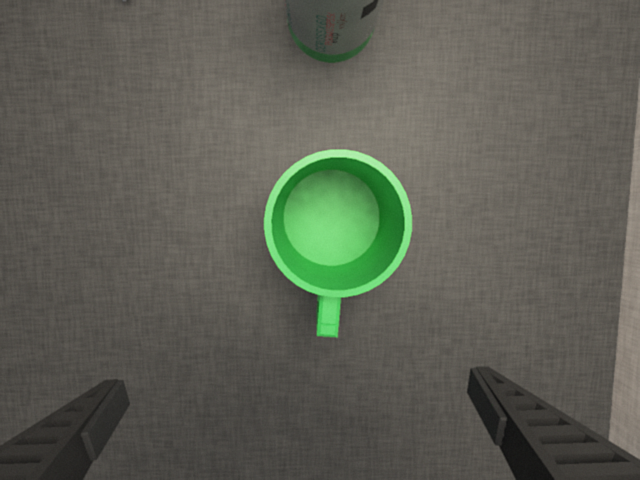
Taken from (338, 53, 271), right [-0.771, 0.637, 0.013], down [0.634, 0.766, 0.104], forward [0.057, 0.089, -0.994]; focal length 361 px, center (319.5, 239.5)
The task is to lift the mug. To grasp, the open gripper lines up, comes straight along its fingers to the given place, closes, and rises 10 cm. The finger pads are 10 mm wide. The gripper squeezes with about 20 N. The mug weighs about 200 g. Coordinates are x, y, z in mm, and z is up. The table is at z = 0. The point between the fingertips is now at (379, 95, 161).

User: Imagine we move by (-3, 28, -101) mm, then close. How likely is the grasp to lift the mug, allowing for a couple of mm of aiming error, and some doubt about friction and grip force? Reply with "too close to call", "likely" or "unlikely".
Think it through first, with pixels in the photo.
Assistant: Open fingertips: (249, 334) and (429, 328)
Their height above the table: 60 mm
Way in: clear.
The fingers overlap it by 8 mm from their tips.
Width at the pads: 11 mm
Once gripped, the pads press on it head-on.
Weight: about 200 g
Center of mass: (332, 229)
The pads can hold that.
Answer: likely

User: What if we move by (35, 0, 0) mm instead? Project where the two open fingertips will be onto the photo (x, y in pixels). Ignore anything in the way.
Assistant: (47, 457) and (382, 445)

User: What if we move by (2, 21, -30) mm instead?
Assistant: (197, 394) and (463, 385)

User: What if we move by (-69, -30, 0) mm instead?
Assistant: (228, 179) and (588, 169)
